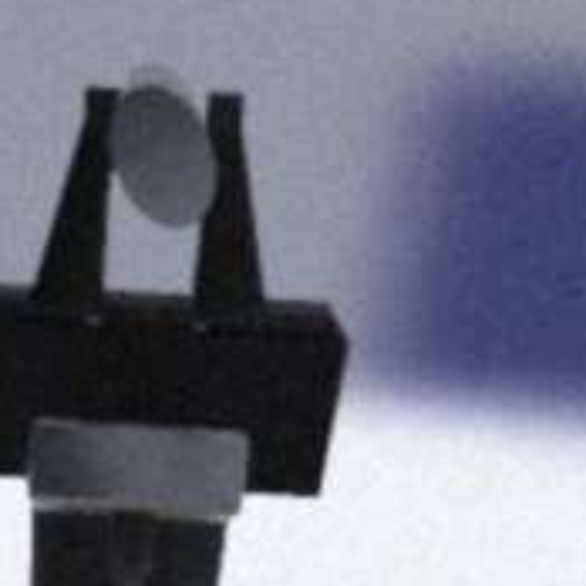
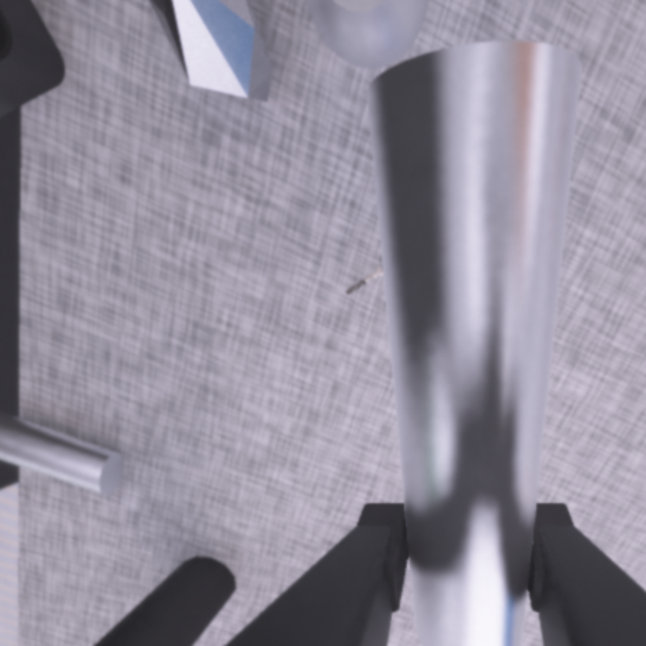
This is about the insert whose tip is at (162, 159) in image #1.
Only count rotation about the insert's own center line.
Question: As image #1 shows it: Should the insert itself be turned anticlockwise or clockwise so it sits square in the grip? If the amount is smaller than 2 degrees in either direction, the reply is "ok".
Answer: clockwise
